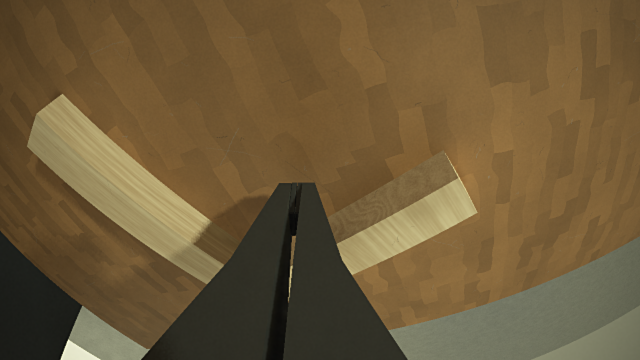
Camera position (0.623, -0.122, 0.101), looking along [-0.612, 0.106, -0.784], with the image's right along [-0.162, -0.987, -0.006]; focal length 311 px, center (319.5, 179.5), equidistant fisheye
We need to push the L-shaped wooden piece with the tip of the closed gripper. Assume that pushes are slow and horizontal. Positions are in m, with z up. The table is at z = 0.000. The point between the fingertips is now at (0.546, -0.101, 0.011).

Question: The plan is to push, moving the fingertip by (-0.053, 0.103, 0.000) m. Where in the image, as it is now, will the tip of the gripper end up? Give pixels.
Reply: (152, 277)

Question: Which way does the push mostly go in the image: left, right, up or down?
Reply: left

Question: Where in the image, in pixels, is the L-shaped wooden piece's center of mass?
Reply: (237, 230)

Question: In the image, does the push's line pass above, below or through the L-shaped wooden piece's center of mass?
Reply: Through it

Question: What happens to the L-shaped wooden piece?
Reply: It slides along with almost no turn.

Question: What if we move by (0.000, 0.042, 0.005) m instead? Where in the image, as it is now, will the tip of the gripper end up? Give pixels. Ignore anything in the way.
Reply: (197, 213)

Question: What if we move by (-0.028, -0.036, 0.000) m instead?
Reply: (392, 231)
